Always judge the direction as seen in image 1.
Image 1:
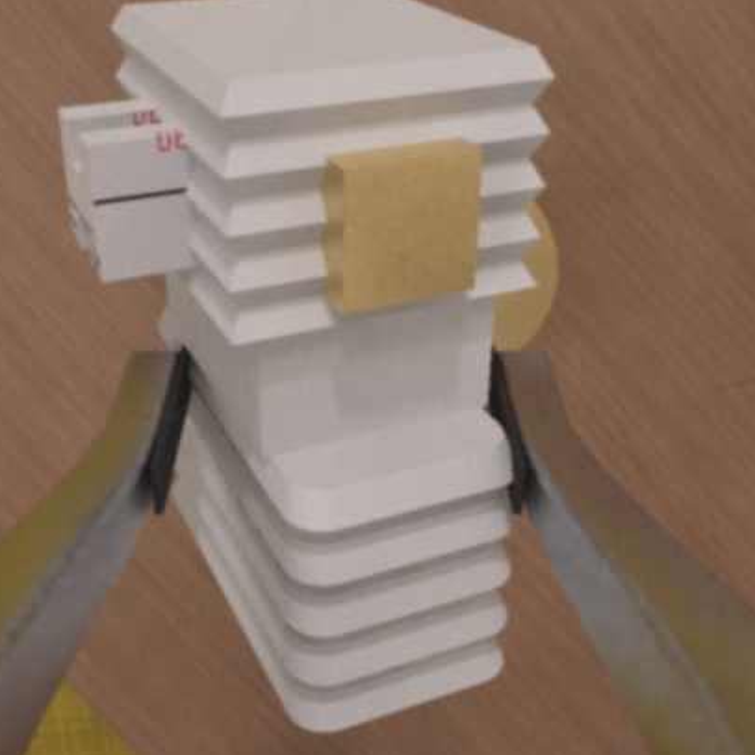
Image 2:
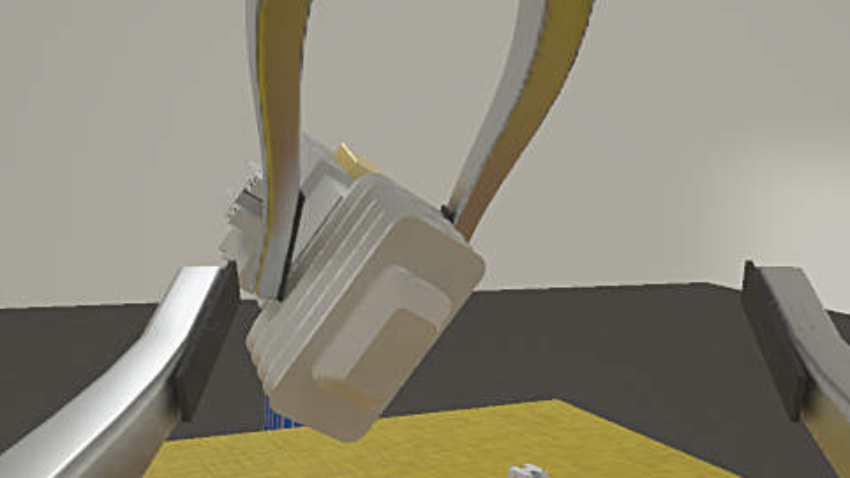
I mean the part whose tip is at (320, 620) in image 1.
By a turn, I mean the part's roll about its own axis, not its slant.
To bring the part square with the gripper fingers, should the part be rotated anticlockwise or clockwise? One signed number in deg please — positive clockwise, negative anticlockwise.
24

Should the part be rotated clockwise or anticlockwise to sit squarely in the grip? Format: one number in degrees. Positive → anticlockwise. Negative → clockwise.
-24
